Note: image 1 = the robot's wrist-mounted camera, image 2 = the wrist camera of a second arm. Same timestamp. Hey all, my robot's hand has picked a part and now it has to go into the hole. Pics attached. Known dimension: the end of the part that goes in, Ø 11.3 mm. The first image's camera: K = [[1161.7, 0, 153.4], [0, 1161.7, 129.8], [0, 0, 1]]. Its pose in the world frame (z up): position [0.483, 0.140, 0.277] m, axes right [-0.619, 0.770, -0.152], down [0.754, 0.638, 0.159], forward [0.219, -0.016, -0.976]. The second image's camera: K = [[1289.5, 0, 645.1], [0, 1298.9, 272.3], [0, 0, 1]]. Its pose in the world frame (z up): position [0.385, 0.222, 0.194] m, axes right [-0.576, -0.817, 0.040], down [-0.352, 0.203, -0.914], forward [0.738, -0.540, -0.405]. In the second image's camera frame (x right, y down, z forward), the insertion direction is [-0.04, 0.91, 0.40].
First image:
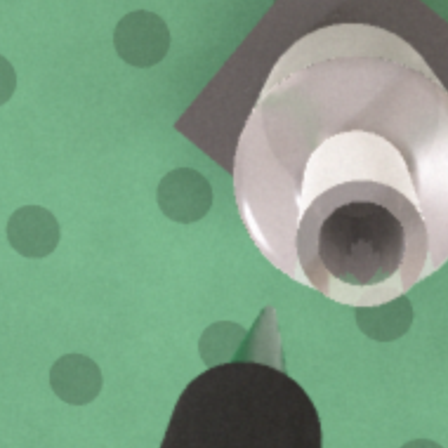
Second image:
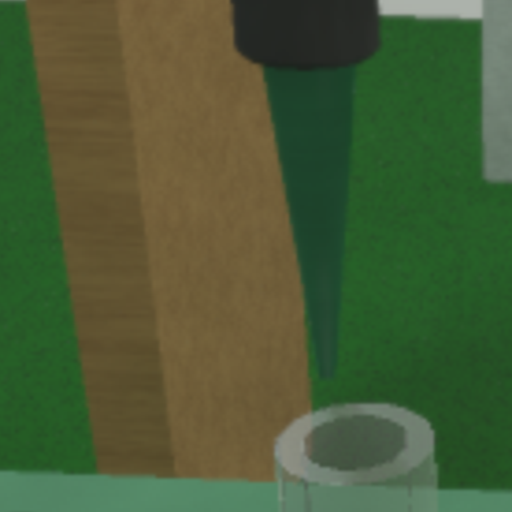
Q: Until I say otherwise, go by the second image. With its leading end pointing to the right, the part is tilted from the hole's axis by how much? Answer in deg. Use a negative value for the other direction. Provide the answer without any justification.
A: -1
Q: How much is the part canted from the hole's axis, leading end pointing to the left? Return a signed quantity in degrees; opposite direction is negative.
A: 1
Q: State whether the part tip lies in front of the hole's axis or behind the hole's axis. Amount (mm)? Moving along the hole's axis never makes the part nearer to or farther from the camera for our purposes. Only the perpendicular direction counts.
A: behind, 16.9 mm
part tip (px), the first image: (268, 312)
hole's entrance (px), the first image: (361, 243)
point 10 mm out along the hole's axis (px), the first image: (363, 262)
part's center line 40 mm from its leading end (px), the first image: (248, 419)
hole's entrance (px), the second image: (355, 441)
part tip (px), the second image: (327, 375)
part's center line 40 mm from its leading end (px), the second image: (310, 78)
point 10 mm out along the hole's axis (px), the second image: (351, 368)
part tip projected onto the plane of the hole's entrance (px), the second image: (327, 377)
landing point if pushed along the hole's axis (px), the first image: (268, 312)
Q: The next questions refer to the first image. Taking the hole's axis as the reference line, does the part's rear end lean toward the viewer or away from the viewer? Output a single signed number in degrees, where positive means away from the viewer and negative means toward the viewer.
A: 0
